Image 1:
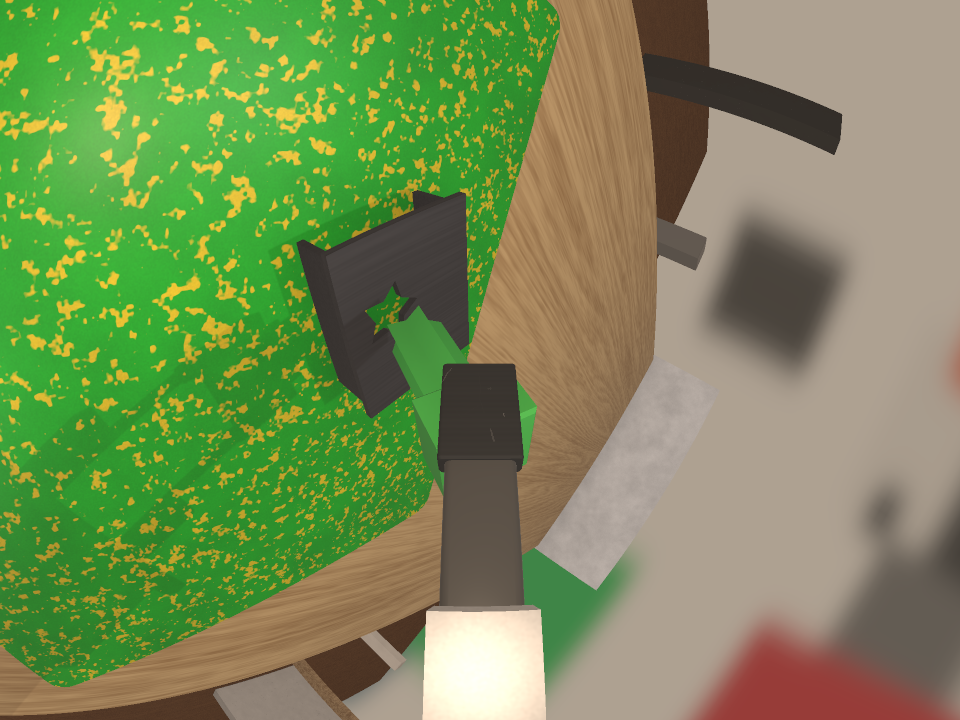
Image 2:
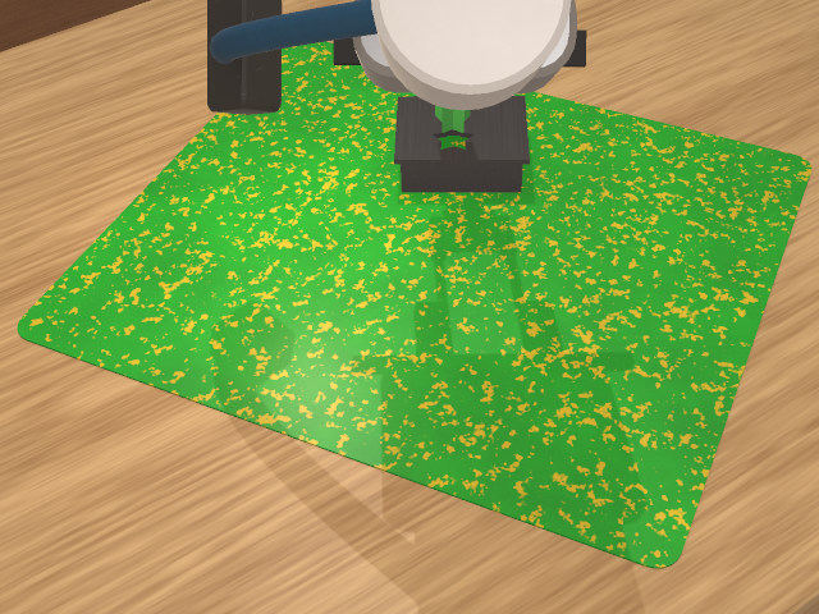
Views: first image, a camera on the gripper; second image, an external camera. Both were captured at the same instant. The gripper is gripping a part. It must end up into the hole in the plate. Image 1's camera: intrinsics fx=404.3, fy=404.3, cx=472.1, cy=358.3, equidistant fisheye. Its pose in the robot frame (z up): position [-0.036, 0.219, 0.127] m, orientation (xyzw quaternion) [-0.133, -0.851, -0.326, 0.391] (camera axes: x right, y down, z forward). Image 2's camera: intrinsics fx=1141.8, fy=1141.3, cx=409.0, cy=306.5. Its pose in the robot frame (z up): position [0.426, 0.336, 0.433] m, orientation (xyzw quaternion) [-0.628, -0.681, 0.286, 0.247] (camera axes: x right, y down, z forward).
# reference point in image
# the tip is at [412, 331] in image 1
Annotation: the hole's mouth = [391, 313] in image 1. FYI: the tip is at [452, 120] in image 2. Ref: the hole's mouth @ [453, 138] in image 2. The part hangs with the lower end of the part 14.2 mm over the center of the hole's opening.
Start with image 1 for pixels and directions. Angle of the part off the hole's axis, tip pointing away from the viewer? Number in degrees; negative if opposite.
13
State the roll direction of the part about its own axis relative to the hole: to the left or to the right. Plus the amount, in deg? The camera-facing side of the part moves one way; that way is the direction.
1° left
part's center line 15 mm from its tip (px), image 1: [428, 358]
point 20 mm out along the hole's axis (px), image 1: [428, 336]
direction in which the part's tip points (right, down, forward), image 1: [-0.44, -0.63, 0.64]
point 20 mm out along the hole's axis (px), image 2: [453, 110]
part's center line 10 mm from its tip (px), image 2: [452, 111]
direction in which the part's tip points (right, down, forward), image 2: [0.02, 0.37, 0.93]
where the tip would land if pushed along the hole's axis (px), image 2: [452, 140]
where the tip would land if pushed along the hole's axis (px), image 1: [387, 315]
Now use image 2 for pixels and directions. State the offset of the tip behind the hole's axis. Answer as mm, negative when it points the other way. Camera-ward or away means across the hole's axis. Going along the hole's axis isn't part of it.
-1.8
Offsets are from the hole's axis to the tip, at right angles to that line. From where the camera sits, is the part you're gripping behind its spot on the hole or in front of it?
In front
